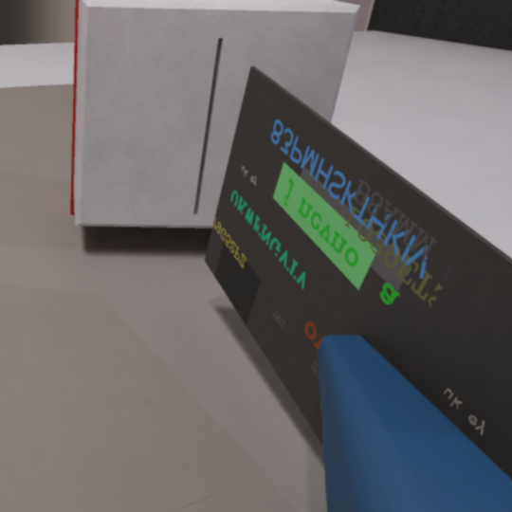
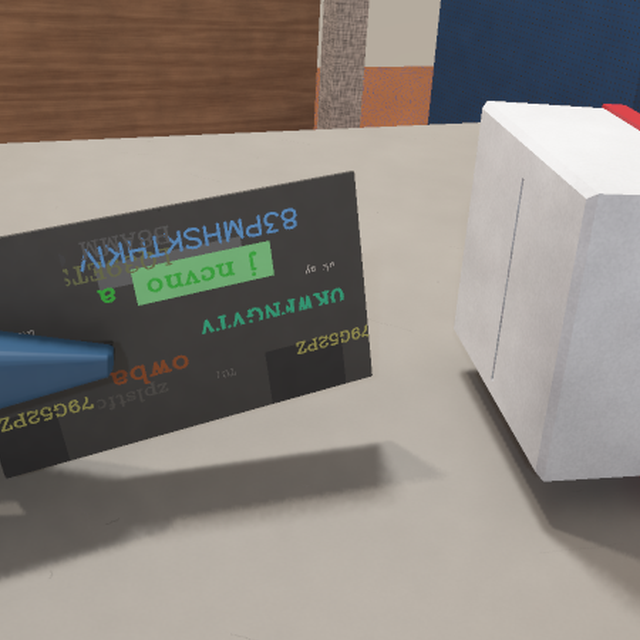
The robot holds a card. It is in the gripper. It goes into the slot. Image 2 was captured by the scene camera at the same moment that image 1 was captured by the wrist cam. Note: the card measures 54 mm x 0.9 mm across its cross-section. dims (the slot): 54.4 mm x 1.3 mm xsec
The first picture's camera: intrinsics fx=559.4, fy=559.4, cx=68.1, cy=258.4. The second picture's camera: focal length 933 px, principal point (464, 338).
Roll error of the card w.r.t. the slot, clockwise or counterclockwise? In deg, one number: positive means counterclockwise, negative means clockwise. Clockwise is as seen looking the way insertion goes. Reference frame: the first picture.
0.0
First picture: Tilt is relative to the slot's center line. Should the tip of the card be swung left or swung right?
It should be swung right.
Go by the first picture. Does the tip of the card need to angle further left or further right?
Further right
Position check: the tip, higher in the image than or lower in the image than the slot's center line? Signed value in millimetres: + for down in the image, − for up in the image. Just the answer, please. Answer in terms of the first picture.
0.1
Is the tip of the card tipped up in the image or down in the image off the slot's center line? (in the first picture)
up
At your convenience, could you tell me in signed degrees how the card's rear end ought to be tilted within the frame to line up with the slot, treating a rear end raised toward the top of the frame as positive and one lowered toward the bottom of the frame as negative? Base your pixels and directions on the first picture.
+9.4°
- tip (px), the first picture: (226, 174)
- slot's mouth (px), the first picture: (207, 133)
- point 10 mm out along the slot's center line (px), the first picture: (214, 143)
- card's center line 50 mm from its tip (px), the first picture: (343, 311)
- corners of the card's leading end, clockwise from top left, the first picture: (248, 72), (252, 72), (208, 256), (205, 256)
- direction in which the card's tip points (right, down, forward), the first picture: [-0.21, -0.61, 0.77]
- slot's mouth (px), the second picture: (506, 284)
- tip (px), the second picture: (363, 279)
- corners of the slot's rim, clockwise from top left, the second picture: (521, 181), (523, 183), (493, 378), (491, 375)
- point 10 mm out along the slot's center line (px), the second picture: (468, 284)
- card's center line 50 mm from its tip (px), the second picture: (150, 329)
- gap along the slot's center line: 35.3 mm
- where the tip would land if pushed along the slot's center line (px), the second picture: (502, 280)
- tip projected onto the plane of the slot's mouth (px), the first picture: (196, 133)
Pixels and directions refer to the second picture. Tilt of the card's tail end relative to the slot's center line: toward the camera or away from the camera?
toward
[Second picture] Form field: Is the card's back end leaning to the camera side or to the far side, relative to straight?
The back end leans 7.3° to the camera side.
